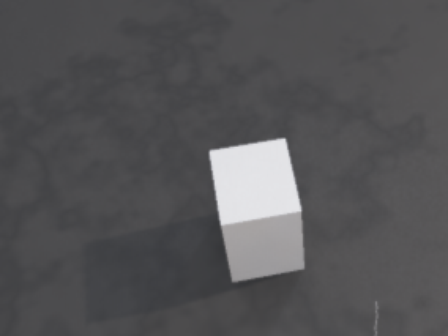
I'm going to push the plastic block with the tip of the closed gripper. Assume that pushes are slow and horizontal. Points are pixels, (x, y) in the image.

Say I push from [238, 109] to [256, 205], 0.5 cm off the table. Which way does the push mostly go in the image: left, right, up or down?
down

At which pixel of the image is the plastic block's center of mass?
[258, 211]

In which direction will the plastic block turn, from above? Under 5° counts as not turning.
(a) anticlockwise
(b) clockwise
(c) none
c
